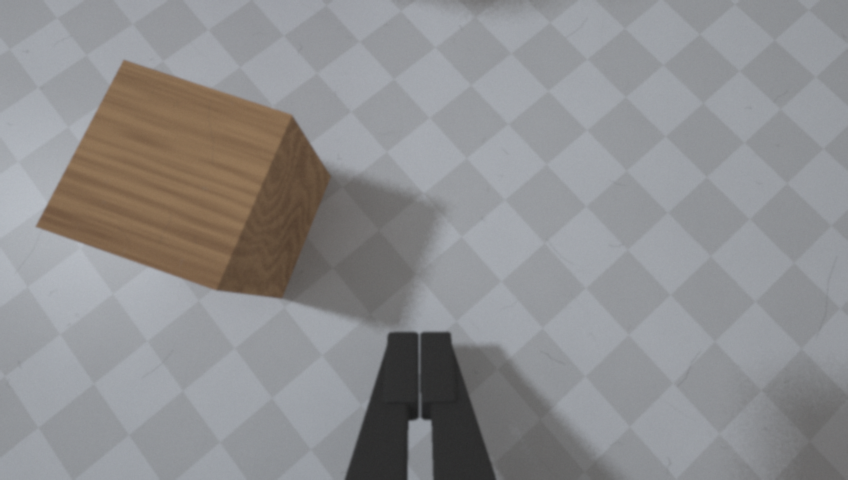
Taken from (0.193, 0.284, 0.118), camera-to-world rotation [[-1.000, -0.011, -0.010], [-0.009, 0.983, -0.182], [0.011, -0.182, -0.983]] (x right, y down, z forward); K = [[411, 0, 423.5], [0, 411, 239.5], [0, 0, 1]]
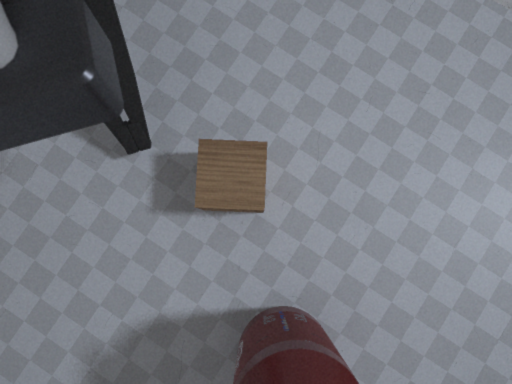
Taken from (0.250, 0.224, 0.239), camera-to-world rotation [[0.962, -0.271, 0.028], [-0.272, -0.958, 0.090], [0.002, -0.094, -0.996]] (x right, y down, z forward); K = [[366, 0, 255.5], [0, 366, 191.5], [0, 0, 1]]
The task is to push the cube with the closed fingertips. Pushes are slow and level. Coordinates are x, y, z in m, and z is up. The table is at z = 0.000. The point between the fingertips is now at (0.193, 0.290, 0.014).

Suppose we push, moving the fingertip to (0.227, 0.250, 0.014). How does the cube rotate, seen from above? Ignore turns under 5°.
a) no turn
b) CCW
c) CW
b
